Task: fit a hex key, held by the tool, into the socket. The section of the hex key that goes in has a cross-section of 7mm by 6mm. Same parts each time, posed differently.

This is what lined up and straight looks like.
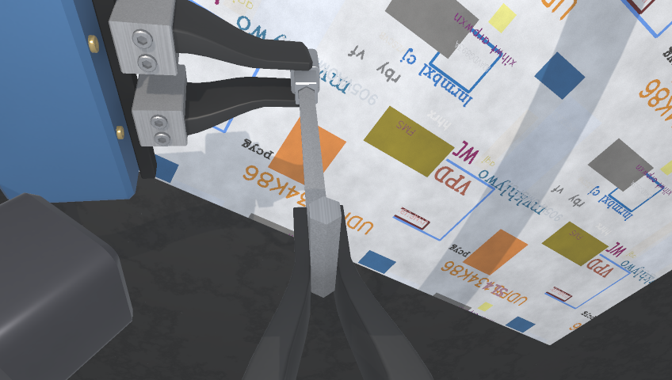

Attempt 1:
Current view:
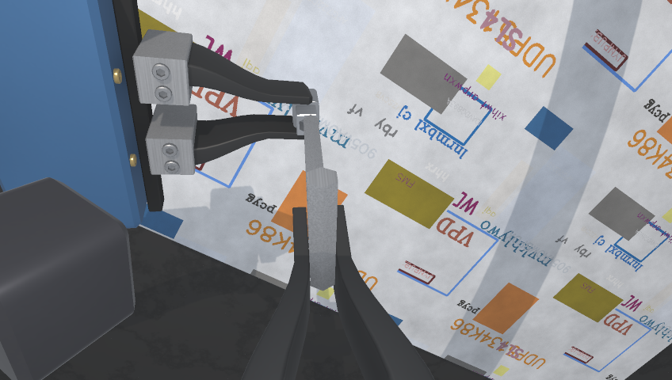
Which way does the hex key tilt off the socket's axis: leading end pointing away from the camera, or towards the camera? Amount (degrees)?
away, 1 deg

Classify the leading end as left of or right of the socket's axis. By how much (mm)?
right, 1.8 mm

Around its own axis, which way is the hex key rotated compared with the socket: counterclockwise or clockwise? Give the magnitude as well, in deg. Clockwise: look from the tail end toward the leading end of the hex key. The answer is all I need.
0 deg

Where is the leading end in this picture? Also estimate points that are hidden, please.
[310, 121]

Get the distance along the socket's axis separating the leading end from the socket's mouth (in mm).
2.2 mm

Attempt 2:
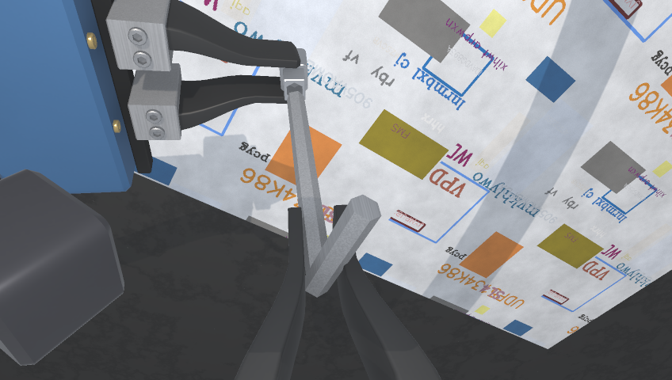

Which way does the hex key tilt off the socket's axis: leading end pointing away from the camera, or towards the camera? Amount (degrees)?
0 deg

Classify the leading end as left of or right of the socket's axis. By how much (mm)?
right, 0.1 mm

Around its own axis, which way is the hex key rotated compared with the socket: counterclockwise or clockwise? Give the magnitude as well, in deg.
clockwise, 19 deg

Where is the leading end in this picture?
[295, 97]

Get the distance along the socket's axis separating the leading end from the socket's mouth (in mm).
8.2 mm

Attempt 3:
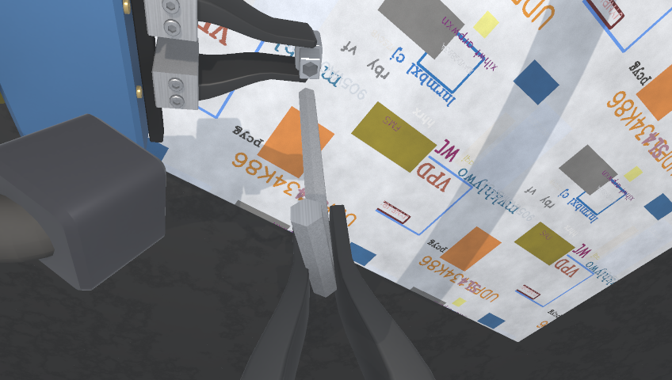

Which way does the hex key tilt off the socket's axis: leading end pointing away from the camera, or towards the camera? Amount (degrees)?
0 deg

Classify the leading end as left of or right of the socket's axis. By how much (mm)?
left, 2.4 mm

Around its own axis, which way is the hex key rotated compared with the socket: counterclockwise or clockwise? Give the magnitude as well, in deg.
counterclockwise, 12 deg

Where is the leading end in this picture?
[306, 94]

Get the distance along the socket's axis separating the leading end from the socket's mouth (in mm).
22.1 mm

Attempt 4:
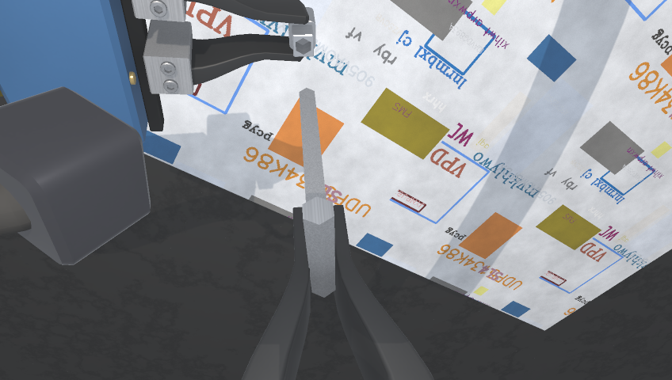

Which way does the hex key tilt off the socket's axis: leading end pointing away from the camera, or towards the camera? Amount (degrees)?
0 deg

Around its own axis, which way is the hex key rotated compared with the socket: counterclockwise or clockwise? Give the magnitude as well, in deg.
counterclockwise, 3 deg

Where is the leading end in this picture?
[307, 94]

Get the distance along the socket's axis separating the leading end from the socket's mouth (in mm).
26.3 mm

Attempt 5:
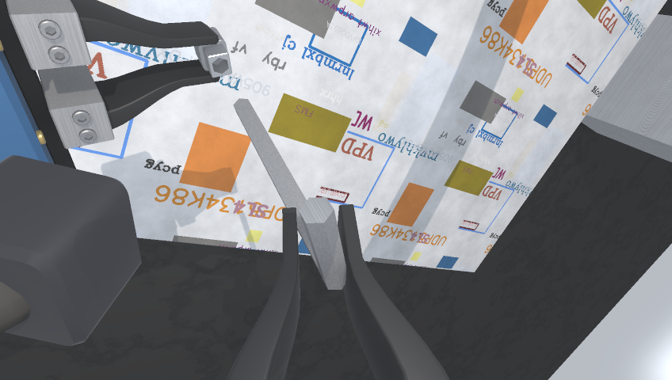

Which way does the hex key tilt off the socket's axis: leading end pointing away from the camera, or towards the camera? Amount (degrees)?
0 deg

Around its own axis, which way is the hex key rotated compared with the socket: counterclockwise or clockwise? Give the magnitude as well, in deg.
counterclockwise, 10 deg

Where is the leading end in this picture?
[241, 105]

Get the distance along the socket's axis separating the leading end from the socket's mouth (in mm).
28.9 mm
